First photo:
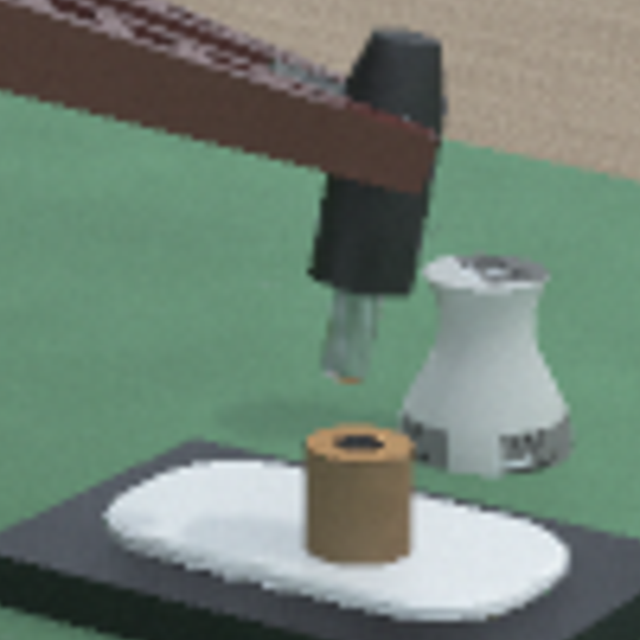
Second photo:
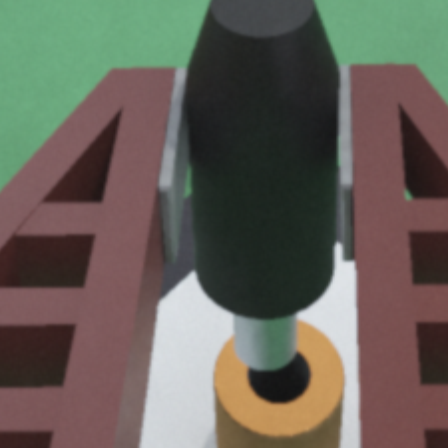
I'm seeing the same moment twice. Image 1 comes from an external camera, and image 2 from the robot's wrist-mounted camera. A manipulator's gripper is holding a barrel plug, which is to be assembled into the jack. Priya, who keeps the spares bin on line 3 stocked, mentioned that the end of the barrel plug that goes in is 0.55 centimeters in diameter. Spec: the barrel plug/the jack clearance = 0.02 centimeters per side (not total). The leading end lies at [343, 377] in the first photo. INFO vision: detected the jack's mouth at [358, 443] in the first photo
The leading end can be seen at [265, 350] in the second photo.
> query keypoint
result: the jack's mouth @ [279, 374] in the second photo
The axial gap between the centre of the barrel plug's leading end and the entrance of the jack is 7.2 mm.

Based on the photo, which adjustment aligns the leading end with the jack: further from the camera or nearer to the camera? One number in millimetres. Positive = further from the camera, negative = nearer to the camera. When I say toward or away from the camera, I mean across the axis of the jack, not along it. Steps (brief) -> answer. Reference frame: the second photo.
The second photo: leading end at [265, 350], jack at [279, 374]
The first photo: leading end at [343, 377], jack at [358, 443]
Let g be the gap along the axis, d the offset away from the second photo's camera, and s the offset to the right in the second photo
s ≈ -1.2 mm
In the second photo it looks 2.0 mm out along the axis: 0.47 g + 0.89 d + 0.01 s = 2.0
In the first photo it looks 7.1 mm out along the axis: 0.95 g + 0.07 d - 0.32 s = 7.1
Solving: g = 7.2 mm, d = -1.5 mm
Answer: 1.5
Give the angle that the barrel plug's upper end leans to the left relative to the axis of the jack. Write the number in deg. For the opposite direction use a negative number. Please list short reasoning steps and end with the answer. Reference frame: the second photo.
Leading end at [265, 350]
30 mm back along its center line: [263, 92]
If it were straight, that would be at [265, 147]
The difference has a component of 3.5 px to the left
At about 13.43 px/mm, that's 3.5 / 13.43 = 0.3 mm
Its upper end leans asin(0.3 / 30) = 1° that way, so its leading end points to the right
Answer: 1
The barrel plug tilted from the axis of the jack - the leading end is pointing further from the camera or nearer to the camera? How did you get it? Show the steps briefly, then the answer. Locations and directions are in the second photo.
Leading end at [265, 350]
30 mm back along its center line: [263, 92]
If it were straight, that would be at [265, 147]
The difference has a component of 58.0 px further from the camera
At about 10.99 px/mm, that's 58.0 / 10.99 = 5.3 mm
Its upper end leans asin(5.3 / 30) = 10° that way, so its leading end points nearer to the camera
Answer: nearer
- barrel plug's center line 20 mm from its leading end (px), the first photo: [375, 203]
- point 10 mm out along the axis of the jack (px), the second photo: [279, 317]
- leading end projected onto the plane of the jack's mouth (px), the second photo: [265, 390]
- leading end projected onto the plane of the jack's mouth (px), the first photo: [342, 440]
